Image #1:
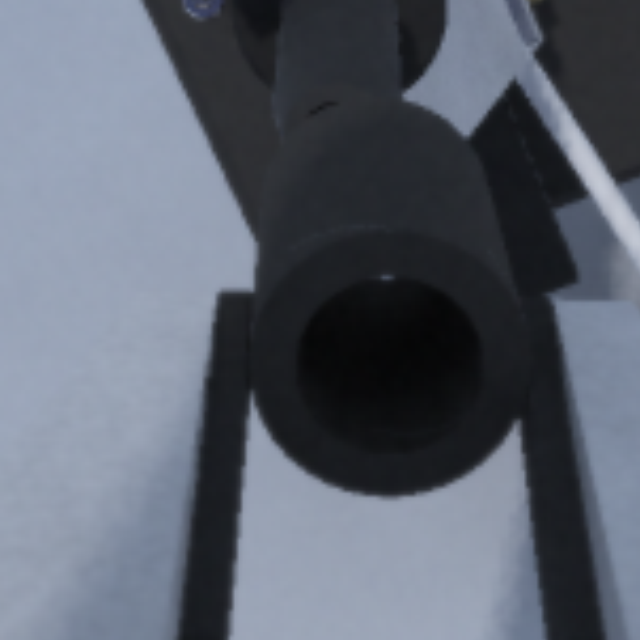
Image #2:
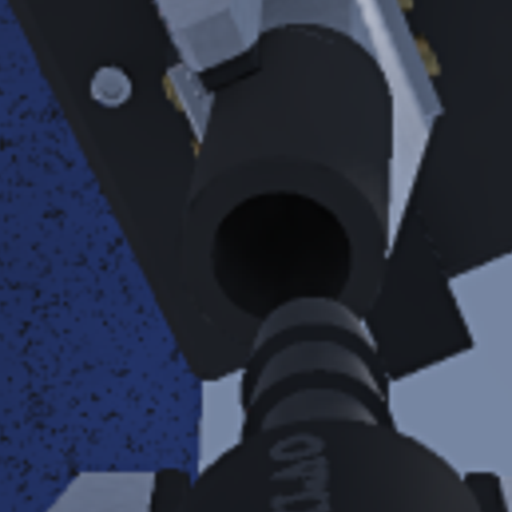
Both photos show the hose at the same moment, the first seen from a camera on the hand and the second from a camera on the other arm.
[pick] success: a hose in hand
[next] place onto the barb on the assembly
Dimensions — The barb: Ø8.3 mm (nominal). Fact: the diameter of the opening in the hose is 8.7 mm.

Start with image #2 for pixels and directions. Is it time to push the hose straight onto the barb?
No. Swing the hose's back end 4° to the left and 3° further from the camera, pivoting on its leading end. Move the hose 1.5 mm to the right and 1.9 mm further from the camera. Then push it straight on.
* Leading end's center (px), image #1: [374, 207]
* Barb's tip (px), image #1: [336, 134]
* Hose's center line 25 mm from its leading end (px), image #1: [388, 352]
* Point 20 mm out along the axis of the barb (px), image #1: [333, 257]
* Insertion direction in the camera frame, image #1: [0.01, -0.42, 0.91]
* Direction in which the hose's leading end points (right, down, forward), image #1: [-0.01, -0.34, 0.94]
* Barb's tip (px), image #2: [311, 349]
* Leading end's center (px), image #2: [281, 258]
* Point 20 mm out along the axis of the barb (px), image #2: [303, 234]
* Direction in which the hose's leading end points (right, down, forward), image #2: [-0.05, 0.50, -0.87]
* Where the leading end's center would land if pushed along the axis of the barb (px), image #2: [284, 320]
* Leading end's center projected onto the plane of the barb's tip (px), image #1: [373, 146]
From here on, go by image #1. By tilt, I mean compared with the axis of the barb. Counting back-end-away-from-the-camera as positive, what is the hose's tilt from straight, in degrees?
-5 degrees
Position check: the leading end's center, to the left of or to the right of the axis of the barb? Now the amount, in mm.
Right, 2.3 mm
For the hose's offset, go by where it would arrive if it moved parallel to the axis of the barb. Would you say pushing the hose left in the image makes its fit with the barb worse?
No
